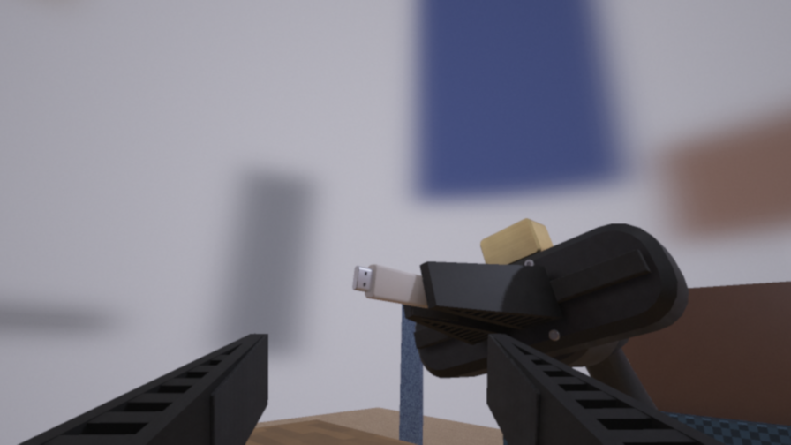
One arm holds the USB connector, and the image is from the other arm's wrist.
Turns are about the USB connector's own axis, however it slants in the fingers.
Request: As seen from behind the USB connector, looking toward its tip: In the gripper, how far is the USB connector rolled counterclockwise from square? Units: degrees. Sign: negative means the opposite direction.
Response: 19

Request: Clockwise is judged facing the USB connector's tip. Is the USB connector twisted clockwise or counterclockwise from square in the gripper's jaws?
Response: clockwise
